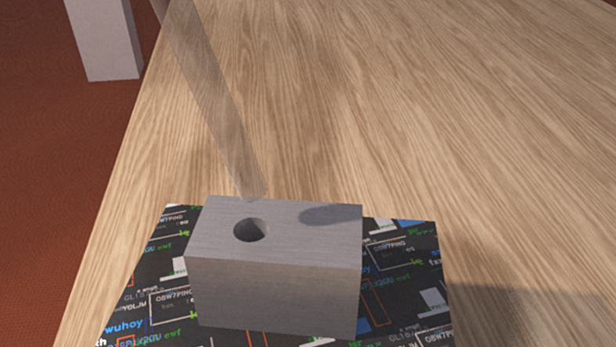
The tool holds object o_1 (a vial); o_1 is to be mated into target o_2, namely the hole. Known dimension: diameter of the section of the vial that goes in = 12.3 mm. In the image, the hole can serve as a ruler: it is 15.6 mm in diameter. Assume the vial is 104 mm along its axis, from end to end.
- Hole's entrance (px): (251, 229)
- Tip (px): (254, 193)
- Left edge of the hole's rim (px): (233, 231)
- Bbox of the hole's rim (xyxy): [233, 217, 268, 242]
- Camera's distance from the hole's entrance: 21.0 cm
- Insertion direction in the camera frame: [0.03, 0.80, 0.60]
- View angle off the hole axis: 46.5°
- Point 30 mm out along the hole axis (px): (245, 174)
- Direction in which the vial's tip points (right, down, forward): [0.27, 0.76, 0.60]
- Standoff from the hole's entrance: 19 mm
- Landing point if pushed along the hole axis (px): (257, 225)
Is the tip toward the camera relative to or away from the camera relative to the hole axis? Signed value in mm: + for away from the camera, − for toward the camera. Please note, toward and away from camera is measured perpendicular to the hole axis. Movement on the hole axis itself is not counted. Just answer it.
2
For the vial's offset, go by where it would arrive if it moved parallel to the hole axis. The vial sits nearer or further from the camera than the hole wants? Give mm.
Further, 2 mm.
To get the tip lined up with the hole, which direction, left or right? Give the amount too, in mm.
Left, 3 mm
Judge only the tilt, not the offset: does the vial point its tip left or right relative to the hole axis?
Right
